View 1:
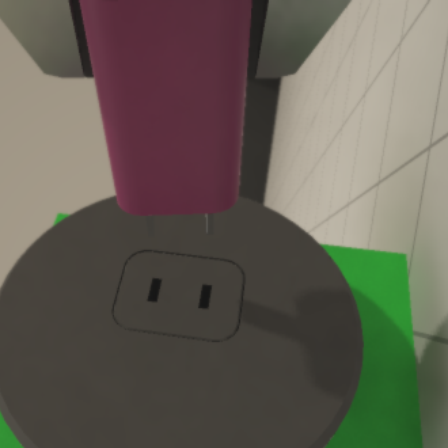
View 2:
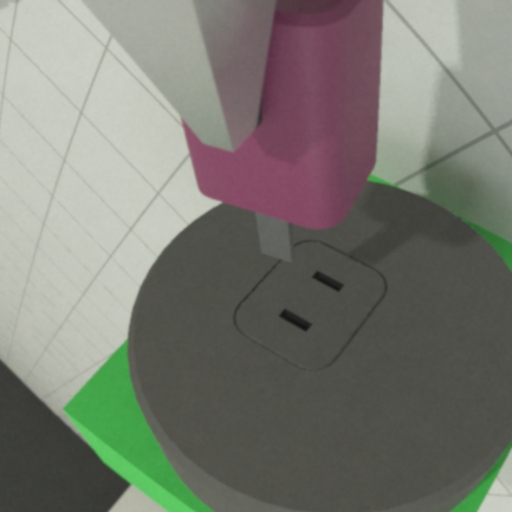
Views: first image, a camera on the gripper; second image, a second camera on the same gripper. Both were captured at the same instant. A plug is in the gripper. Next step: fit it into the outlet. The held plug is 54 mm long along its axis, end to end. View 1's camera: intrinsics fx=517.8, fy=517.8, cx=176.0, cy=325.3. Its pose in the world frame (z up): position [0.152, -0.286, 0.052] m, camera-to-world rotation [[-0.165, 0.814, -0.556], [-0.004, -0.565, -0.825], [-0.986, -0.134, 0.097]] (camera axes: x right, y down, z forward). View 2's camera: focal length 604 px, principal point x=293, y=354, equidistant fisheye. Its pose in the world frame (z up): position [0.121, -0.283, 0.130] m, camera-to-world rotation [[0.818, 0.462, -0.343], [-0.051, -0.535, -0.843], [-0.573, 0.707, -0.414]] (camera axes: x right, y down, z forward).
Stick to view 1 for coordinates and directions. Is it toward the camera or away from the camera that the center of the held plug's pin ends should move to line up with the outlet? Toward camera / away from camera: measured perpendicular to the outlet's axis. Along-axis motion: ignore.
toward

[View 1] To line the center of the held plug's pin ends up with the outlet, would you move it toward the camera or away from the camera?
toward

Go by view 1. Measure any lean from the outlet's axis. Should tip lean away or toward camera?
away

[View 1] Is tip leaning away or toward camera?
toward

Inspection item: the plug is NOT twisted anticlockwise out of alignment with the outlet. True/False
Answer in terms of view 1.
False

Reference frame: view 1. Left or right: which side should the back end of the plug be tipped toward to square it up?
Right

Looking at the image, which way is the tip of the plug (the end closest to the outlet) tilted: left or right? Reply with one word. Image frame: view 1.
right
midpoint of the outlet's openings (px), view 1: x=179, y=293
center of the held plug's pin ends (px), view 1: x=180, y=226
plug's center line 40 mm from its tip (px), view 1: x=170, y=43
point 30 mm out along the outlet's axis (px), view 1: x=179, y=205
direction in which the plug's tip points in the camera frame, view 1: [0.05, 0.55, 0.83]
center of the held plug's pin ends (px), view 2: x=292, y=232
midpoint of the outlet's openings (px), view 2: x=311, y=300
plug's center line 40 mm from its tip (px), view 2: x=276, y=56
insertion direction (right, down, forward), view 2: [0.01, 0.51, 0.86]
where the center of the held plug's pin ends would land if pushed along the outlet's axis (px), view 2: x=294, y=292
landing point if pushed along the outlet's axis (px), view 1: x=181, y=278

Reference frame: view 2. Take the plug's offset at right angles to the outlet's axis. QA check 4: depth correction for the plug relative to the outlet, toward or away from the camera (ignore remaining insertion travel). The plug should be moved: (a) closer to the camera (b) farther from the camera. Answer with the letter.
a

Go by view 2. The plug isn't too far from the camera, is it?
Yes, it is.
